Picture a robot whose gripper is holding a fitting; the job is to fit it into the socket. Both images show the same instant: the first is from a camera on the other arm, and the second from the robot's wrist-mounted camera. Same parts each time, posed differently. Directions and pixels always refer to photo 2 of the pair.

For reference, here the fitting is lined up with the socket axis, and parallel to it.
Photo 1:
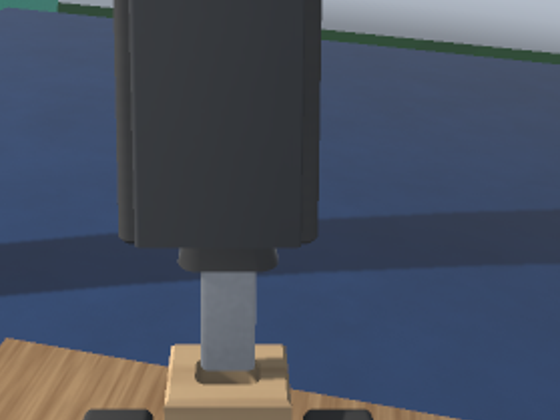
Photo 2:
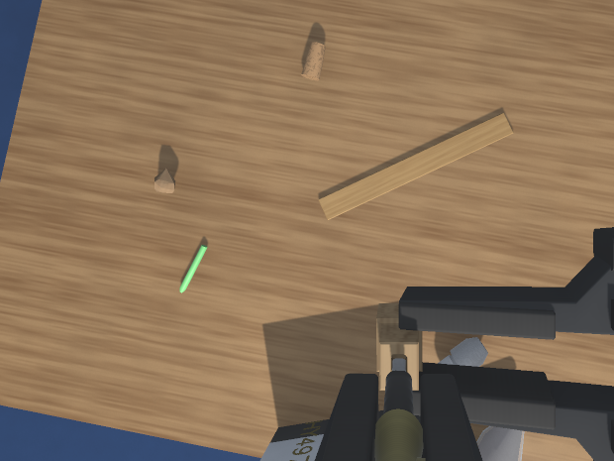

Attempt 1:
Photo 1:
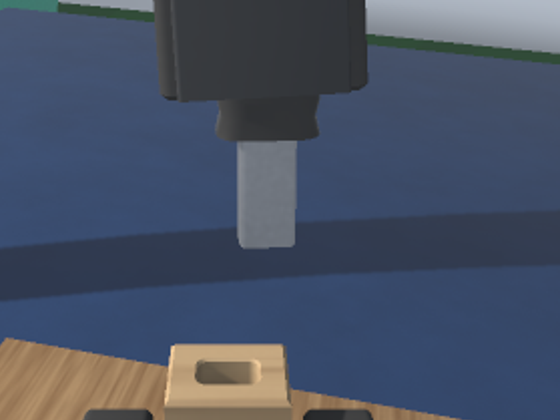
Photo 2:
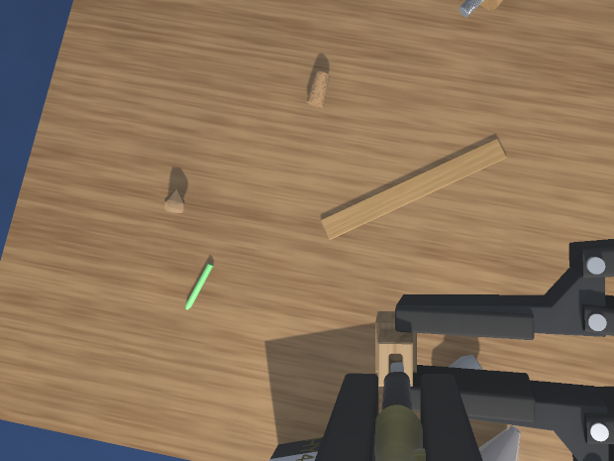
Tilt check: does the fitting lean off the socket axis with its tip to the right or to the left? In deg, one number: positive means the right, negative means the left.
0
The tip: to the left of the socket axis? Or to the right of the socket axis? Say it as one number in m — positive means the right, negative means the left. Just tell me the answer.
0.0007
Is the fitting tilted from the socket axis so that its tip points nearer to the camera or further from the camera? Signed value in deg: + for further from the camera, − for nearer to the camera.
0
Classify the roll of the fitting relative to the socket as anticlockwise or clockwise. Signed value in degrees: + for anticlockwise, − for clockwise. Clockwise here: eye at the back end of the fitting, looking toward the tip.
5
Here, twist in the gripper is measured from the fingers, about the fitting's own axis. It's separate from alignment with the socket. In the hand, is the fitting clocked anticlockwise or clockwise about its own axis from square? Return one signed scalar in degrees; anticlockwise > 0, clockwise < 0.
4
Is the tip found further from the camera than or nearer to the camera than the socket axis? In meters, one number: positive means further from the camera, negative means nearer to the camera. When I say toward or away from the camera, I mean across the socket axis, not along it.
-0.0037
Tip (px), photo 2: [397, 373]
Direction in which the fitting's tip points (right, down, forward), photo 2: [0.01, 0.05, 1.00]
